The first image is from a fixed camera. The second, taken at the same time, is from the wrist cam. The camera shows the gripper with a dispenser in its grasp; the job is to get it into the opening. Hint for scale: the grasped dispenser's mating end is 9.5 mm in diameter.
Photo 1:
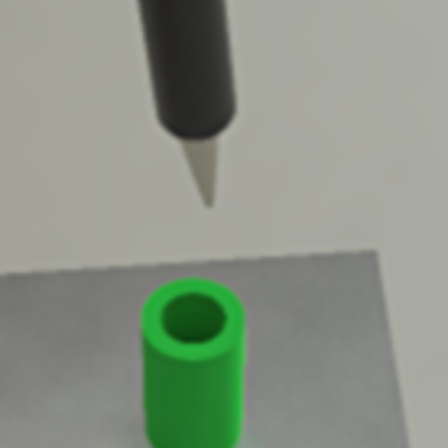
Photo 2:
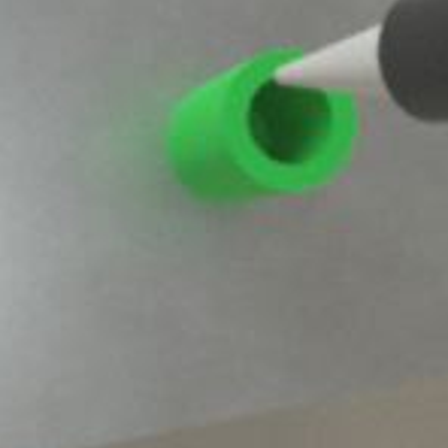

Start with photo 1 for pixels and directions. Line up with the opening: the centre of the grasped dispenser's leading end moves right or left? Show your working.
Leading end at (209, 203), opening at (193, 318)
Gap along the axis ≈ 22.2 mm
Pushed straight in, it lands at (208, 284)
Its miss has a component of 15.5 px right
Scale that way ≈ 5.42 px/mm
Offset = 15.5 / 5.42 = 2.9 mm
Final answer: Left

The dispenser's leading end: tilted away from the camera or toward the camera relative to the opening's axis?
Away

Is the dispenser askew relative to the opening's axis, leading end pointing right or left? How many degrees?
Right, 4°

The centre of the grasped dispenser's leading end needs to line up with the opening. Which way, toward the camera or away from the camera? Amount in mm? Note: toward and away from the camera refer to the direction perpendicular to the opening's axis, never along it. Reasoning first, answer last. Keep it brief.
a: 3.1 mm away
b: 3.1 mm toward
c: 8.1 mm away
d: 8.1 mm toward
Photo 1: leading end at (209, 203), opening at (193, 318)
Photo 2: leading end at (282, 75), opening at (290, 119)
Let g be the gap along the axis, d the offset away from photo 1's camera, and s the offset to the right in photo 1
s ≈ 2.9 mm
In photo 1 it looks 20.2 mm out along the axis: 0.63 g + 0.78 d = 20.2
In photo 2 it looks 0.8 mm out along the axis: 0.33 g - 0.9 d + 0.28 s = 0.8
Solving: g = 22.0 mm, d = 8.1 mm
Final answer: d
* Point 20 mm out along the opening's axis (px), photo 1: (193, 246)
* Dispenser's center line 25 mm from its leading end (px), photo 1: (198, 126)
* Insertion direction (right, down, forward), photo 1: [-0.01, 0.53, 0.85]
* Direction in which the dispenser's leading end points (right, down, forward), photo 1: [0.07, 0.36, 0.93]
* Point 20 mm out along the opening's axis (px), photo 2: (341, 100)
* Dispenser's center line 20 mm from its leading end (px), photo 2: (374, 63)
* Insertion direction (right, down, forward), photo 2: [-0.33, 0.20, 0.92]
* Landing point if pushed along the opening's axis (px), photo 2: (232, 99)
